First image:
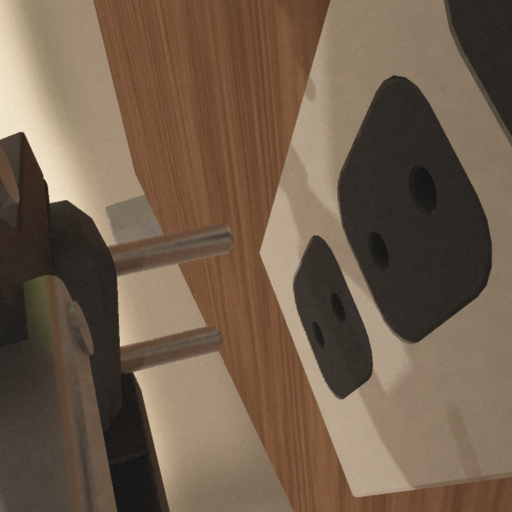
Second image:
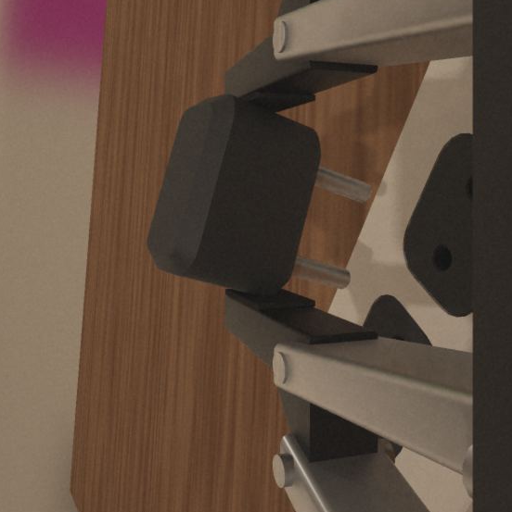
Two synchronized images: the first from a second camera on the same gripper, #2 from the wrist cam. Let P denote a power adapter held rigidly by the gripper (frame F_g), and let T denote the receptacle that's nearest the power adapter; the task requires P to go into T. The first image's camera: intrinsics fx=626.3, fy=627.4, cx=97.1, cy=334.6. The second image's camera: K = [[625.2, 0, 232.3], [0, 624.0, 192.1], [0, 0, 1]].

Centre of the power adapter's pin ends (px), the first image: (222, 290)
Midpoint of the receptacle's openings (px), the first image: (398, 223)
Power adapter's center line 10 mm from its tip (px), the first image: (160, 304)
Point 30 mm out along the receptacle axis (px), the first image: (194, 285)
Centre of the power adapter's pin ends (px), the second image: (355, 236)
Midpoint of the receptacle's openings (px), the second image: (458, 224)
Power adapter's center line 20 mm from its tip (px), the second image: (280, 211)
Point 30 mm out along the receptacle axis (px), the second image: (344, 214)
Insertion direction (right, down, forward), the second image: [0.92, 0.09, 0.37]
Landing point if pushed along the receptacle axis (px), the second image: (450, 242)
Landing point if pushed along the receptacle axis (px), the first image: (388, 240)
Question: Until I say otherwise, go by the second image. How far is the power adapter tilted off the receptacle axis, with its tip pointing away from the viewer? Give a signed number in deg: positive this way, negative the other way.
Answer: 7
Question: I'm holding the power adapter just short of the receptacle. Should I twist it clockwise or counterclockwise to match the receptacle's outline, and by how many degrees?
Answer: Clockwise, 29 degrees.
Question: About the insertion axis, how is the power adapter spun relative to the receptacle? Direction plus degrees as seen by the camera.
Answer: CCW 29°
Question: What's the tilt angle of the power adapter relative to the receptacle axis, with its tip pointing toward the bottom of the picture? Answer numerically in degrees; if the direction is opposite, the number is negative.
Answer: 11
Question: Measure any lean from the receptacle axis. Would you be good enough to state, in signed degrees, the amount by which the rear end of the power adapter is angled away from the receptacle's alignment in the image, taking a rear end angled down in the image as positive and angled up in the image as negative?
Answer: -11°
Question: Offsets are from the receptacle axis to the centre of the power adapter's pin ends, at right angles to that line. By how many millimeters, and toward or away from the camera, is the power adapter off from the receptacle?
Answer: 2 mm away from the camera.
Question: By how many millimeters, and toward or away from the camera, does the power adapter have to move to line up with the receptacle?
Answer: 2 mm toward the camera.
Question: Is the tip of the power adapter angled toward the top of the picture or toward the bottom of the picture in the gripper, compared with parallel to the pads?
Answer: Down
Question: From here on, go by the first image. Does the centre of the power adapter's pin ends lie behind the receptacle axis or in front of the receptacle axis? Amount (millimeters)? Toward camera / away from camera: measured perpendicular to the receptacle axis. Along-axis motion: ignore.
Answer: Behind, 4 mm
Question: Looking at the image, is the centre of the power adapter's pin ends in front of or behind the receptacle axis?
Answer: Behind
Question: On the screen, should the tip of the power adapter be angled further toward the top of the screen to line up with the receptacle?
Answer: Yes
